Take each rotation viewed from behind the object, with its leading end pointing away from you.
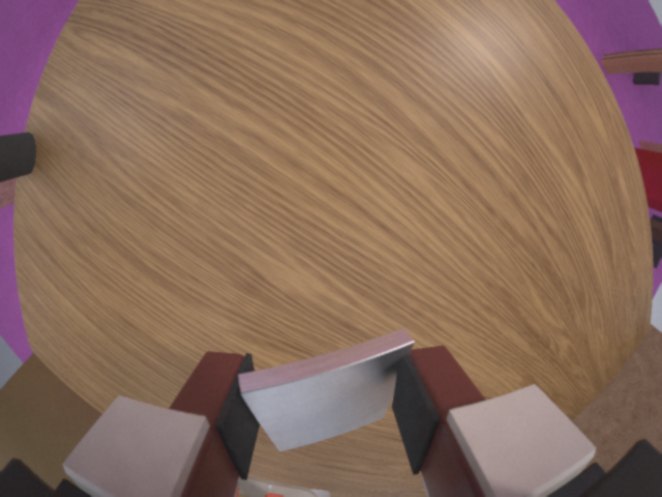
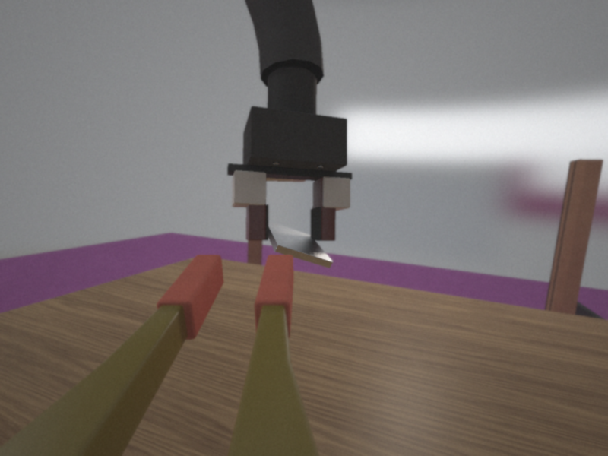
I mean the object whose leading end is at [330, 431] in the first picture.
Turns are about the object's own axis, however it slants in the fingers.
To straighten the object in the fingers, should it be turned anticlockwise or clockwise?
Clockwise
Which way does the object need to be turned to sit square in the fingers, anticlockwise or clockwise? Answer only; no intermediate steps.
Clockwise
